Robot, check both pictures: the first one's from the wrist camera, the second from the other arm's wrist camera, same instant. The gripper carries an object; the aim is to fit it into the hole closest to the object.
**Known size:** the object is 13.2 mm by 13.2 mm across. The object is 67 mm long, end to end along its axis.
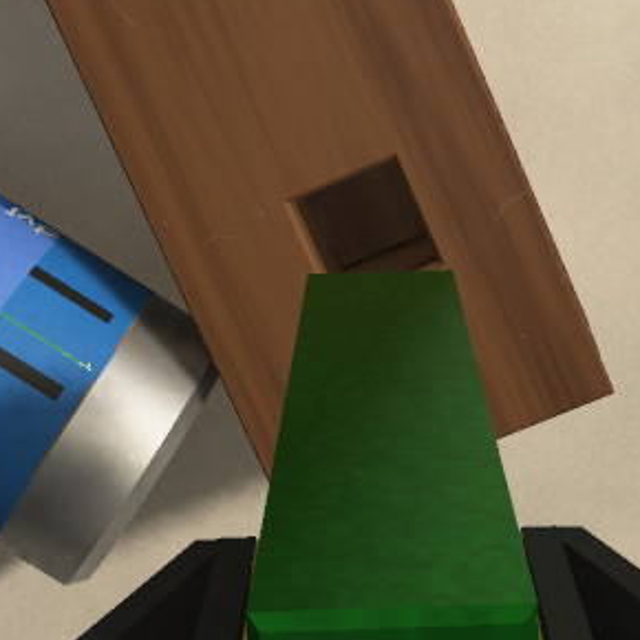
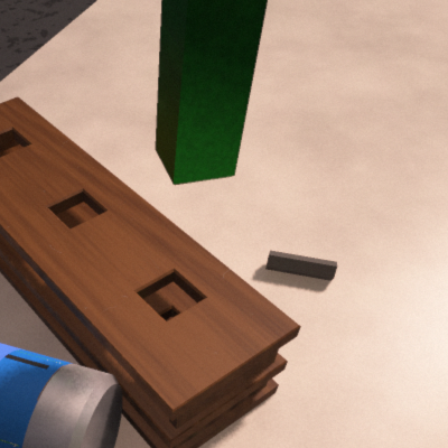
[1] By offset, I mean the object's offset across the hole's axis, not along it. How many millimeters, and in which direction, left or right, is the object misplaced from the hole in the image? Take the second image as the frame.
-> 3.8 mm, right

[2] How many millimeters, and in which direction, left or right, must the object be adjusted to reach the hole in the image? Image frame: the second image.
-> 3.8 mm, left

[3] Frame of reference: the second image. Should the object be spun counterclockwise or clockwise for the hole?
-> Counterclockwise

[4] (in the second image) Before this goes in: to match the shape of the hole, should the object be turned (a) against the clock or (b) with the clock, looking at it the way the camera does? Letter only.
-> a

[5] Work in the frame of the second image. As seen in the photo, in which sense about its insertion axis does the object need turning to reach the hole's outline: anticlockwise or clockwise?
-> anticlockwise

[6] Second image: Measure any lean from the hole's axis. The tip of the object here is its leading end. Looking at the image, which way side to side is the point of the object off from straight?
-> Left

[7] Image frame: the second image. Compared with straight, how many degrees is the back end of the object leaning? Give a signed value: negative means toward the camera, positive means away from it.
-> +2°

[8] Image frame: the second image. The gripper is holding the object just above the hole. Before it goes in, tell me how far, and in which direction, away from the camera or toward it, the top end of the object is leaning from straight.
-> 2 degrees, away from the camera
